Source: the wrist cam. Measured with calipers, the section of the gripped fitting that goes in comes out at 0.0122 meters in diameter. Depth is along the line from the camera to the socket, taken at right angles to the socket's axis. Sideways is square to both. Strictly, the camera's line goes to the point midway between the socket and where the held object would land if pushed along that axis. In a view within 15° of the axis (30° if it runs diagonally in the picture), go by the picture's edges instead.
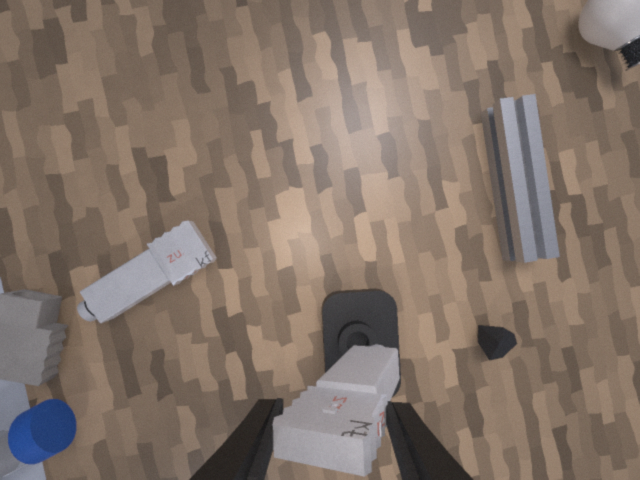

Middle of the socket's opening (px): (358,343)
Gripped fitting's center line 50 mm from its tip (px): (345,406)
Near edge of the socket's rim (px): (352,333)
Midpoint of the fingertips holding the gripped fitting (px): (333,407)
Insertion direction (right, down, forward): [-0.05, 0.00, 1.00]
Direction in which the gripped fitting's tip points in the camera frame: [0.37, 0.02, 0.93]
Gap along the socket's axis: 27.0 mm
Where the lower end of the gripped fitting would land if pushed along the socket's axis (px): (367,340)

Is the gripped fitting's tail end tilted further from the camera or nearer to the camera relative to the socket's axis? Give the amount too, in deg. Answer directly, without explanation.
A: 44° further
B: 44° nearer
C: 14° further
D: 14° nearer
D

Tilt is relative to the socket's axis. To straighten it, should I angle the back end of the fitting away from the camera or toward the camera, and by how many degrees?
Away from the camera, 14 degrees

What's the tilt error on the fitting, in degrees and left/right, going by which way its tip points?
21° right

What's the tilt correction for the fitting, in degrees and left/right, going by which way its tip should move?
21° left
